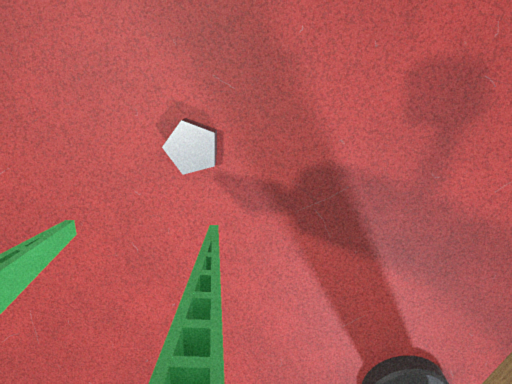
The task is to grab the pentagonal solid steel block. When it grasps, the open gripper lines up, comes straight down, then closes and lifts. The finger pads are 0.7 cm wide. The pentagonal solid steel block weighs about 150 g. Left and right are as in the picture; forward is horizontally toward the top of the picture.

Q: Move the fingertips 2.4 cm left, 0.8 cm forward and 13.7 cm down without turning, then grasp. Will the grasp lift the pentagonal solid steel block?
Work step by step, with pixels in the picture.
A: Open fingertips: (129, 144) and (203, 147)
Their height above the table: 0.5 cm
Way in: a finger hits the pentagonal solid steel block at (205, 154).
Answer: No.

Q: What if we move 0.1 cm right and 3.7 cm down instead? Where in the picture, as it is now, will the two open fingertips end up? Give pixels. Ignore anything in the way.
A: (111, 197) and (220, 201)

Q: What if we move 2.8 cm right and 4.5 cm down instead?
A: (163, 193) and (269, 196)

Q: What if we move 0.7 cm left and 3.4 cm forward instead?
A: (45, 153) and (190, 158)

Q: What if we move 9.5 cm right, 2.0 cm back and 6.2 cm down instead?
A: (278, 214) and (373, 217)
